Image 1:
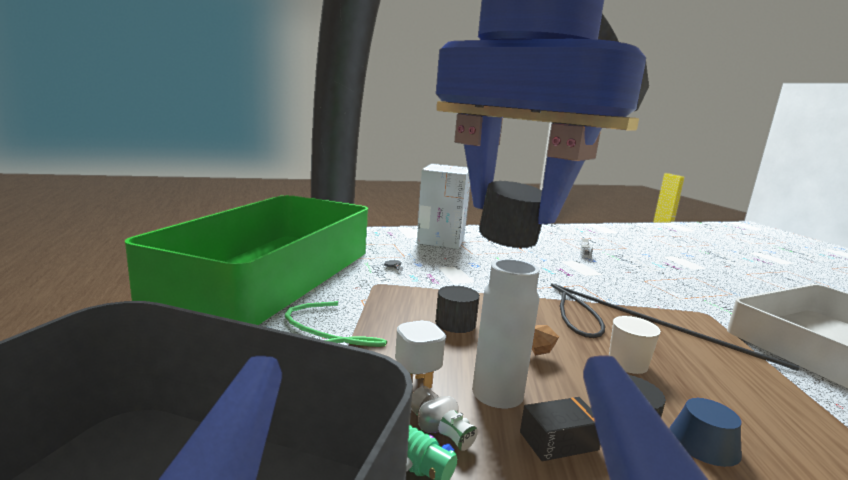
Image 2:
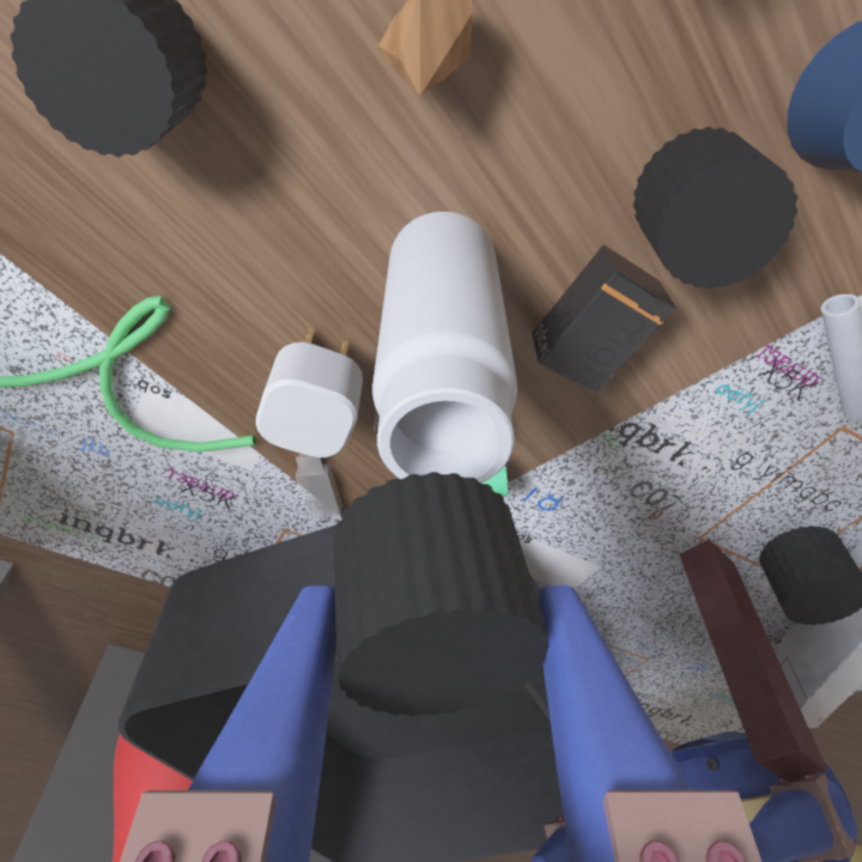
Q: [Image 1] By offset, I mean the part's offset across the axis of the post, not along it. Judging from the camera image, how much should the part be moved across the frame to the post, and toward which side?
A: 7 mm toward the right

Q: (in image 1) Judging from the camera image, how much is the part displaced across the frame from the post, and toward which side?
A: 7 mm toward the left

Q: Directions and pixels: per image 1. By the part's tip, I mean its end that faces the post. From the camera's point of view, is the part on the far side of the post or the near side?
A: The near side

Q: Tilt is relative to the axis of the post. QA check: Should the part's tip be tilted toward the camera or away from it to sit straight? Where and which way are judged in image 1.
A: The tip should be tilted 6.5° toward the camera.

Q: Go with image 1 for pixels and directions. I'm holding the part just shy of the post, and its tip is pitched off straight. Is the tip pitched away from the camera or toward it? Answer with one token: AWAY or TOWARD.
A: AWAY

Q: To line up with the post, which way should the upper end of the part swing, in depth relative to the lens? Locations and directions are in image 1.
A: Away from the lens

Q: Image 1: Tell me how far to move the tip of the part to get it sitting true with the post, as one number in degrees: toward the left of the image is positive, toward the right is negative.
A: -5.8°

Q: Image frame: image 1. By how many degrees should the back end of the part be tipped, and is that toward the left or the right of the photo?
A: 5.8°, toward the left.

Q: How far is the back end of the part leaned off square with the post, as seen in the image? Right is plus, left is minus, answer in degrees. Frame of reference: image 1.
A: 5.8°
